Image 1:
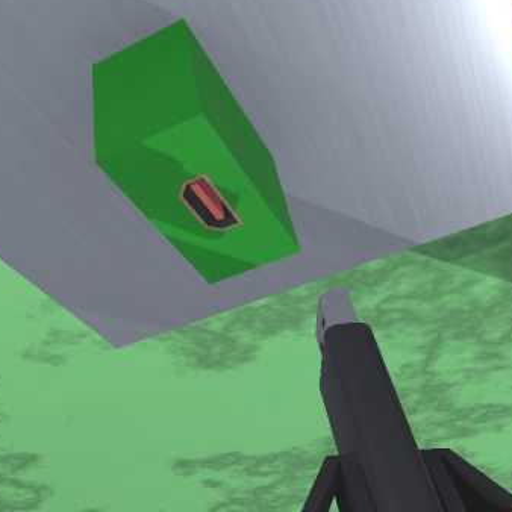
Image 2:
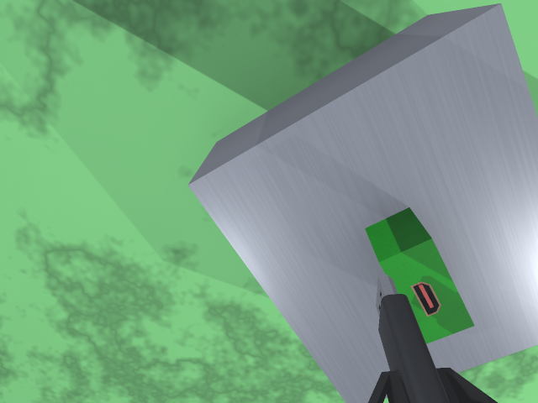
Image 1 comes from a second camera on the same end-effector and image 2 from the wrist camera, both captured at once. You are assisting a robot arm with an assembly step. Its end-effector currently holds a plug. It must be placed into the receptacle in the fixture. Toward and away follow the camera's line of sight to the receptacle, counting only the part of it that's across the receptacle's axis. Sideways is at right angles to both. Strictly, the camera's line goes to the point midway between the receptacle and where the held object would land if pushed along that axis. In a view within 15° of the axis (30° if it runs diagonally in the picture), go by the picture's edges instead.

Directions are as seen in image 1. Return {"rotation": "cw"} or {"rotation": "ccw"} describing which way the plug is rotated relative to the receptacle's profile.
{"rotation": "cw"}

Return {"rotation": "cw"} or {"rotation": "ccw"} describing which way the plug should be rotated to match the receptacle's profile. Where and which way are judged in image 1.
{"rotation": "ccw"}

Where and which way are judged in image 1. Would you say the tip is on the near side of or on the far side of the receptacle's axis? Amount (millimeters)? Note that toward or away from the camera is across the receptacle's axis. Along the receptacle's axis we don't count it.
far side, 19.3 mm

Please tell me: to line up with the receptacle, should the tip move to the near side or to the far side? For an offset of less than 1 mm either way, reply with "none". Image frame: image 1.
near side

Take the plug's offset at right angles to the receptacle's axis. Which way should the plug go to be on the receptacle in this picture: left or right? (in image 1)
left

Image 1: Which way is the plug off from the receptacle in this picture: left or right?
right

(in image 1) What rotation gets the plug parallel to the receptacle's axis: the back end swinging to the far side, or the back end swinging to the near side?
far side

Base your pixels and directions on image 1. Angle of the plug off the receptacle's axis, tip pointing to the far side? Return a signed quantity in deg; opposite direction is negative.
+11

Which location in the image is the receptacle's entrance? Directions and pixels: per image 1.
(208, 205)

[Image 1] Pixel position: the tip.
(329, 314)

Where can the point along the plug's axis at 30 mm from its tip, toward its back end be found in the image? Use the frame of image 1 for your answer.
(385, 481)

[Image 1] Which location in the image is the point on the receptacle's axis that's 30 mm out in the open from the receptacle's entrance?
(237, 366)

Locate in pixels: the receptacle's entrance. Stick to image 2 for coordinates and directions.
(427, 298)

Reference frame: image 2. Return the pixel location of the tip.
(384, 289)

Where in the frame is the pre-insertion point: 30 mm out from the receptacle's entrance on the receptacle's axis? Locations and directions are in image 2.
(463, 364)

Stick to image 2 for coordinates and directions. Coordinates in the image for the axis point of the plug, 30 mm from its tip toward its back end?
(415, 382)

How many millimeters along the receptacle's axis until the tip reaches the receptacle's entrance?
14.3 mm

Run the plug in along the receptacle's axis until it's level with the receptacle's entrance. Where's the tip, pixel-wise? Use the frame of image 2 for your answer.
(374, 264)

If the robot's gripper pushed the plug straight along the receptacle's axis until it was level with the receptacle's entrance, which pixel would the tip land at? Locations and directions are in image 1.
(309, 248)

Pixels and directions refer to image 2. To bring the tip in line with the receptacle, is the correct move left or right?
right

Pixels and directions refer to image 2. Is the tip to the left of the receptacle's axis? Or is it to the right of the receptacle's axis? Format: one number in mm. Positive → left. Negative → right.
+11.7
